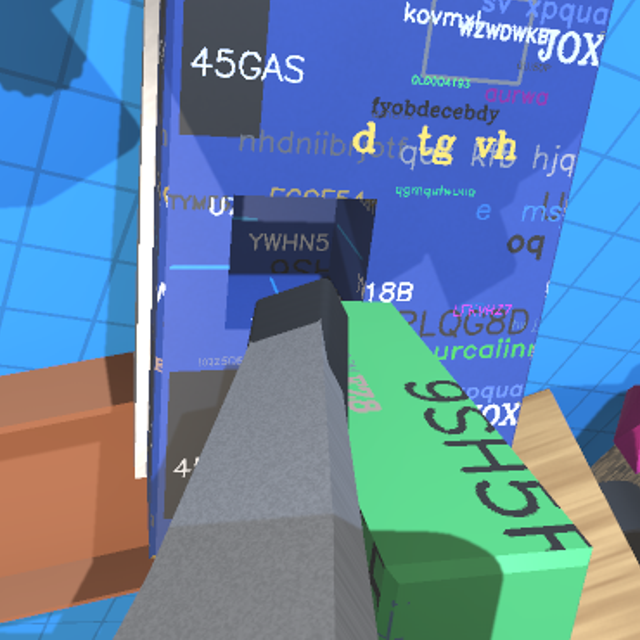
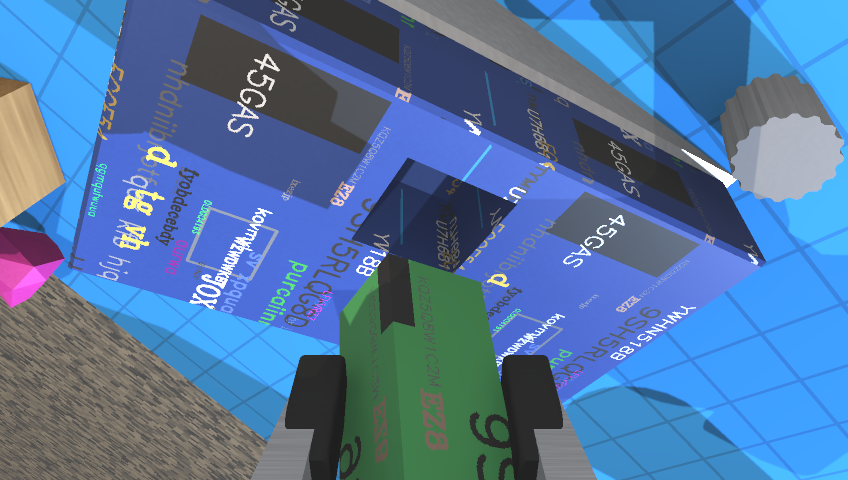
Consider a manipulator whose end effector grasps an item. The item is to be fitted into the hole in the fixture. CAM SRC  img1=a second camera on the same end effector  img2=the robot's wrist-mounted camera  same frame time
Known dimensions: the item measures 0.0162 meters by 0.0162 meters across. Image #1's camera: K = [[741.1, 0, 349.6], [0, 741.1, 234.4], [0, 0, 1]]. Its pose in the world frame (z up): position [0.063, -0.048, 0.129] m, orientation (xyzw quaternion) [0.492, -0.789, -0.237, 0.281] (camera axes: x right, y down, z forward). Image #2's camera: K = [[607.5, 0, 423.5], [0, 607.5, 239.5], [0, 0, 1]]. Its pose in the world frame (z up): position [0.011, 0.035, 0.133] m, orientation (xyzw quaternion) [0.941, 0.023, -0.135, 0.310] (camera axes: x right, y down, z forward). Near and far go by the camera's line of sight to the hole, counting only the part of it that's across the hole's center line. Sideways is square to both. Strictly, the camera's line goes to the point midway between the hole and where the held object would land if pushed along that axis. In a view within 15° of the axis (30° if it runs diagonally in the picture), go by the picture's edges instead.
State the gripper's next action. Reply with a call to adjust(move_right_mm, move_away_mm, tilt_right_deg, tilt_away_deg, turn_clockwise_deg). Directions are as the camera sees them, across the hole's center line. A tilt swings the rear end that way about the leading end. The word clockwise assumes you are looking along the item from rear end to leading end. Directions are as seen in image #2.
adjust(4.3, 2.8, -4, -1, -1)
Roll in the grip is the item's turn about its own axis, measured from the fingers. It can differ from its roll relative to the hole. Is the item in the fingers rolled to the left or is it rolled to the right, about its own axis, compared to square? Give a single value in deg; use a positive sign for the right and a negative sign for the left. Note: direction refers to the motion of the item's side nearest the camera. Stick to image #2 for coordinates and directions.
+31
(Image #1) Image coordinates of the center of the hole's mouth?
[300, 264]
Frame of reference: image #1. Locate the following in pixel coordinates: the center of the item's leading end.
[323, 354]
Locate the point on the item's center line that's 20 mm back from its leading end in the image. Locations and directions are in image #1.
[364, 435]
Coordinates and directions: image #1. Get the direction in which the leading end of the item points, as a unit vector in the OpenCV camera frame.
[-0.26, -0.29, 0.92]
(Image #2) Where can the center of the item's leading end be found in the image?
[408, 294]
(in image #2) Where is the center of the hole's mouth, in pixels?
[432, 222]
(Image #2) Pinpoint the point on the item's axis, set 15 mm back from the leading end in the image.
[416, 379]
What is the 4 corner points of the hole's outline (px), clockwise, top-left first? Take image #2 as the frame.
[407, 157], [517, 204], [452, 275], [351, 239]
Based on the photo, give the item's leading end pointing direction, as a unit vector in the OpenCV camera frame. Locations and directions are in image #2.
[-0.09, -0.74, 0.67]
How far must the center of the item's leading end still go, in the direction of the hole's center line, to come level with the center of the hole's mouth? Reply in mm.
18.6 mm
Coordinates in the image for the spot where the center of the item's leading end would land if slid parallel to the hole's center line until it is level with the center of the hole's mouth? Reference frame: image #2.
[408, 211]
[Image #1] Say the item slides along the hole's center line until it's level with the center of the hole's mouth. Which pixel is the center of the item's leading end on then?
[295, 294]
